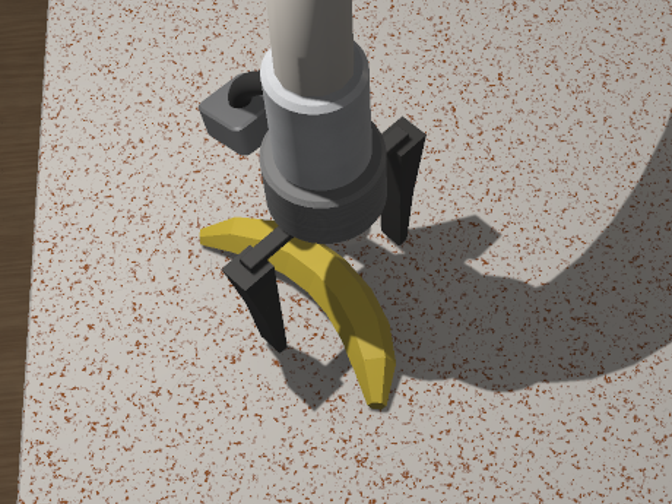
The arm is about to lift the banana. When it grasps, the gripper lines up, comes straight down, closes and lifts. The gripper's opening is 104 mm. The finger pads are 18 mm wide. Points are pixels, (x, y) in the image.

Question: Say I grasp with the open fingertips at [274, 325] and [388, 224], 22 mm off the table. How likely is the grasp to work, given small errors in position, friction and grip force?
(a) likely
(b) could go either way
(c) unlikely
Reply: b
